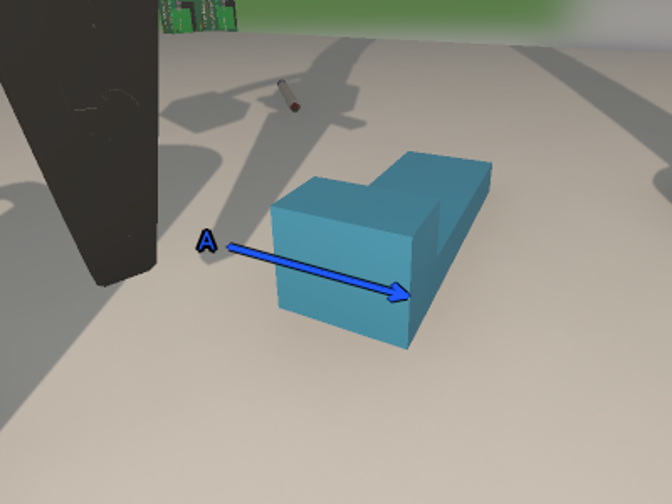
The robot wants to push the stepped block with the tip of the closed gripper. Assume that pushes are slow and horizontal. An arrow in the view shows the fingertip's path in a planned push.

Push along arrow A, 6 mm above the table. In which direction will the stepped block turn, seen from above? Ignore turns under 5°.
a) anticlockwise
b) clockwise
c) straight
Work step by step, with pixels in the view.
The push goes from [230, 247] to [405, 295].
In the view, it goes mostly right.
The center of mass is at [399, 222]. Projected to the push's height, it's at [398, 237].
The push's line passes below the center of mass.
Pushing right, below the center of mass, turns it counterclockwise.
Answer: a
